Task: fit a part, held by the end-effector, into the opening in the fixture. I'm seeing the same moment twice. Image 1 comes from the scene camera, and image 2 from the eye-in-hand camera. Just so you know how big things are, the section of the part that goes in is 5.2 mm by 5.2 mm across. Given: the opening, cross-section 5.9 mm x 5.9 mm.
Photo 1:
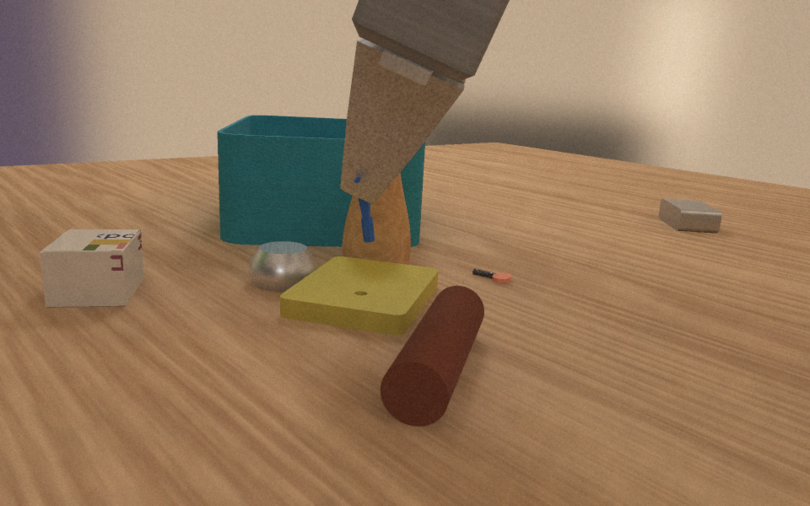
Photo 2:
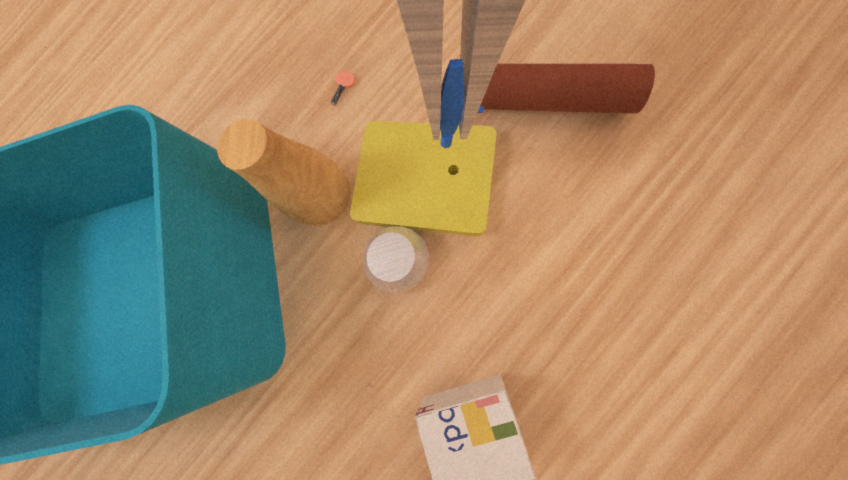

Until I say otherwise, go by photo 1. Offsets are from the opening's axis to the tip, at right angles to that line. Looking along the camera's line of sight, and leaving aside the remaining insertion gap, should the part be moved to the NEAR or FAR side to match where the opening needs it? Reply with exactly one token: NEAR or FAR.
NEAR
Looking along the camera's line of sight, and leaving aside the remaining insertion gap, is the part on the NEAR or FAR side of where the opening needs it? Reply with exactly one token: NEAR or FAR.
FAR
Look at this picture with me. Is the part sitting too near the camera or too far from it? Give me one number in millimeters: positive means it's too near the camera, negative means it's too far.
-1 mm
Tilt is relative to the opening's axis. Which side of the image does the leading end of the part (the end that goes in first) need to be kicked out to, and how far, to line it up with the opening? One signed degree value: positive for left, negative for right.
8°
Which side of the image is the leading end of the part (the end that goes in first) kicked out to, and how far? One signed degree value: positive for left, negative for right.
-8°
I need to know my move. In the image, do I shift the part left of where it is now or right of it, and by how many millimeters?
Left of it, 3 mm
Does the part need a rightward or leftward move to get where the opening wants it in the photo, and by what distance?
Leftward, 3 mm
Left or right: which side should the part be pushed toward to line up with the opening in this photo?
left
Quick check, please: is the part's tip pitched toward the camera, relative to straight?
No
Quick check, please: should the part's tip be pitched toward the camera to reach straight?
Yes
